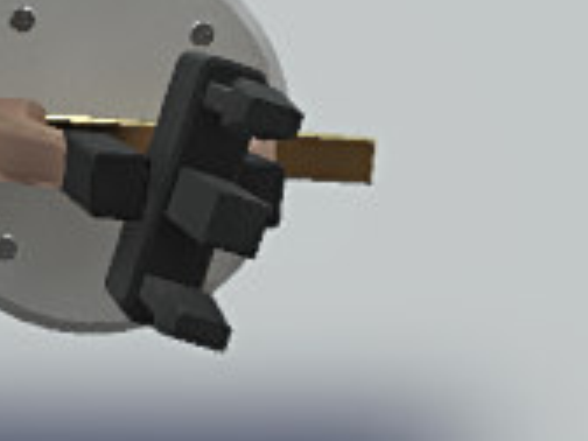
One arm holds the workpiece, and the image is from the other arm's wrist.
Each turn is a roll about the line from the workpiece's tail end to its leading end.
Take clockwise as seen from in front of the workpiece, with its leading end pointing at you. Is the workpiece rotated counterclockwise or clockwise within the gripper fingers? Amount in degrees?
14° clockwise
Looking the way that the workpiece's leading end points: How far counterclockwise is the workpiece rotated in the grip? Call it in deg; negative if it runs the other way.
14
